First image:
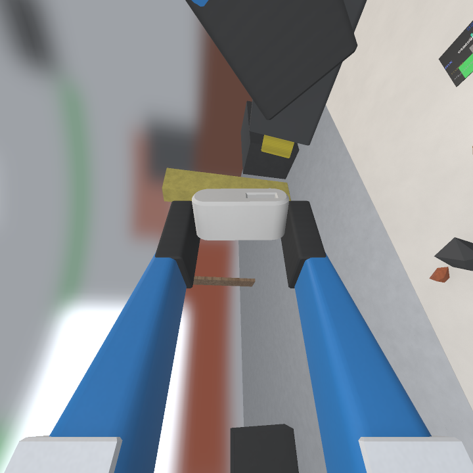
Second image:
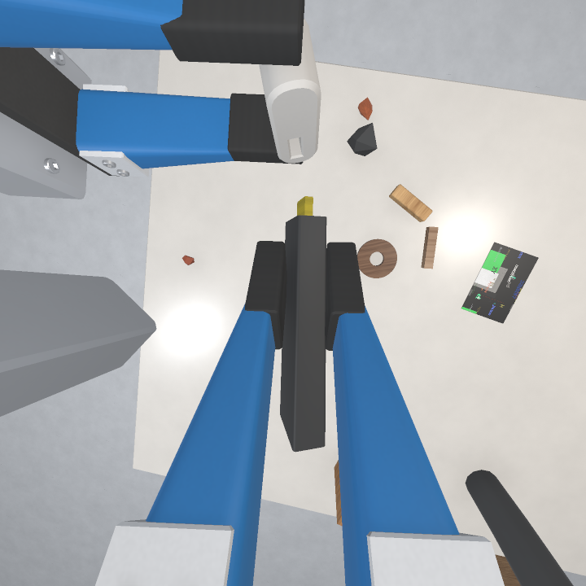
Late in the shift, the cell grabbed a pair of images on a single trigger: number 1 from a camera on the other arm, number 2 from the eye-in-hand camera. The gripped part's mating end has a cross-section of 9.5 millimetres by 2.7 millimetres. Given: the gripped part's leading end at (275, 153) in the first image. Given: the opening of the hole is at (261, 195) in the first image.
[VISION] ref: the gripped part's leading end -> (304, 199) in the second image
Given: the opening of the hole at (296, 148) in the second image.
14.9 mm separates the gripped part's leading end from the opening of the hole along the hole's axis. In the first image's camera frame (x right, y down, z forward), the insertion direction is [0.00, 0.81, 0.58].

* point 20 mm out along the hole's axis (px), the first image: (265, 136)
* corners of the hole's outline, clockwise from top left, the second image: (289, 140), (301, 138), (302, 156), (291, 158)
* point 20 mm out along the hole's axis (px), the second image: (307, 211)
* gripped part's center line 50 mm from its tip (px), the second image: (302, 346)
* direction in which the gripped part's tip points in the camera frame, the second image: [0.02, -0.99, -0.13]
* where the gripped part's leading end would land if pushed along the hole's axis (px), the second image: (296, 154)
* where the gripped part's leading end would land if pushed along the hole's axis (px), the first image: (272, 195)
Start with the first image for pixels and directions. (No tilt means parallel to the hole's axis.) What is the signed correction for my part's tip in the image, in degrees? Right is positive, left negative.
9°
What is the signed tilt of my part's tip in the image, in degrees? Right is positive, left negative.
-9°
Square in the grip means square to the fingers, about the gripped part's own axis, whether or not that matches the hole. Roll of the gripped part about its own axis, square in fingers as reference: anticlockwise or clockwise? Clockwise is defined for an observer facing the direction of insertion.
clockwise
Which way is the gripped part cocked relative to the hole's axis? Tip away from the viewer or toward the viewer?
away
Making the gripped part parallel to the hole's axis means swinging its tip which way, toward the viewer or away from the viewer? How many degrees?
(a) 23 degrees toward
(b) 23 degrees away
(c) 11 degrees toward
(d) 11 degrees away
c
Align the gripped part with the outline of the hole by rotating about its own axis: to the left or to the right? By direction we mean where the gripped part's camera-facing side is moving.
right
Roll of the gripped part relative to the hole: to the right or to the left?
left
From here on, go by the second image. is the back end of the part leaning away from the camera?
yes
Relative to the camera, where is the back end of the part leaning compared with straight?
Away from the camera
